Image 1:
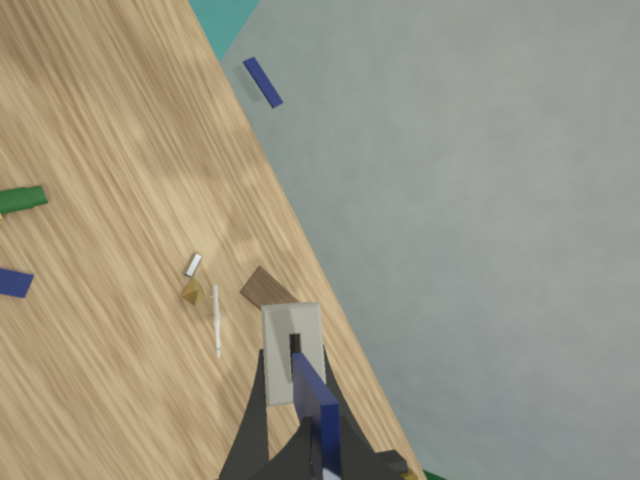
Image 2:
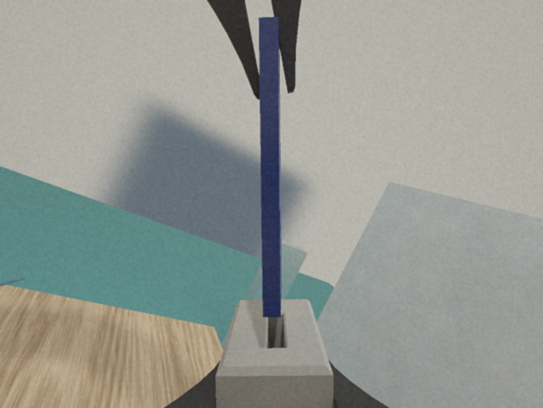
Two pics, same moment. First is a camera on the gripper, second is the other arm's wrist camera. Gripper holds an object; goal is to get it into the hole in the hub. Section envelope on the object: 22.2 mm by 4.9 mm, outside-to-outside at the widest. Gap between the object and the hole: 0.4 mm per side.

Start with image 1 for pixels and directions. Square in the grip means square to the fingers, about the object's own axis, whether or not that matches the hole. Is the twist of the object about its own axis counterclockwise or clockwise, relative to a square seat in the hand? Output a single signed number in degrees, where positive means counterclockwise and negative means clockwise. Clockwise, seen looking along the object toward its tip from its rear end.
1
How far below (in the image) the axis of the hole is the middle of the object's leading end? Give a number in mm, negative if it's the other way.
6.9
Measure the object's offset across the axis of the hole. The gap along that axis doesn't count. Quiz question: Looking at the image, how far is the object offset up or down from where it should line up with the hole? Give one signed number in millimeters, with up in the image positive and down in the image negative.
-6.9 mm
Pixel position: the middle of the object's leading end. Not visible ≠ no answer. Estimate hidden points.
(297, 377)
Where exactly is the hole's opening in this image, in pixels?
(295, 357)
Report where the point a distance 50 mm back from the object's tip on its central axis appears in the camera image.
(314, 413)
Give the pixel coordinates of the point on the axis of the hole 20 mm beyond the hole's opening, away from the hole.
(300, 365)
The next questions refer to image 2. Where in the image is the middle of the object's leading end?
(273, 301)
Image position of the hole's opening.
(275, 328)
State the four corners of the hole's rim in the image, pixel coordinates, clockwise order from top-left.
(267, 313), (283, 312), (286, 347), (266, 347)
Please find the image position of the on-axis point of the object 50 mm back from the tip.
(271, 135)
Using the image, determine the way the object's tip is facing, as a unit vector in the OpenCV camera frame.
[0.01, 1.00, 0.07]
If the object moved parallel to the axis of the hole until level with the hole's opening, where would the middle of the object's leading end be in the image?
(273, 338)
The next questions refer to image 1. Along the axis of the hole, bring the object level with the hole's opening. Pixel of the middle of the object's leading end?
(295, 371)
